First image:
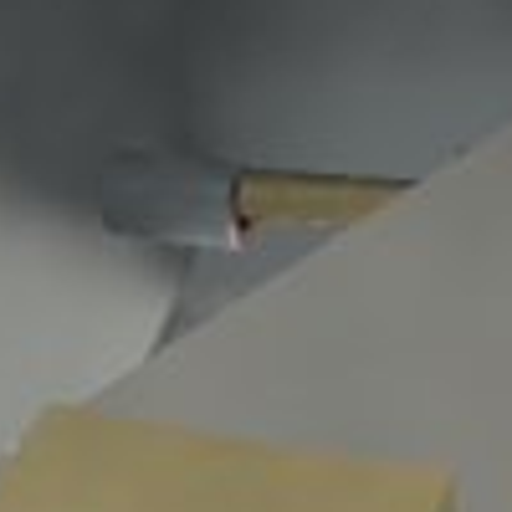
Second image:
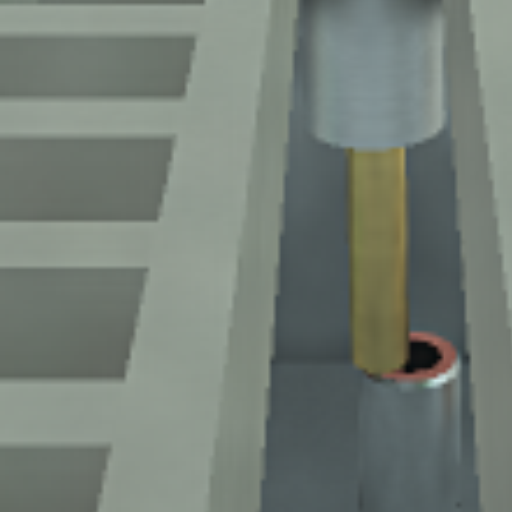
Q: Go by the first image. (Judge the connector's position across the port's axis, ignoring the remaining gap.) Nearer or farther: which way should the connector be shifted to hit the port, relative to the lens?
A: Farther
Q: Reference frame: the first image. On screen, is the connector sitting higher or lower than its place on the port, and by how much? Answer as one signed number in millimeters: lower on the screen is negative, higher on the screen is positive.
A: +1 mm
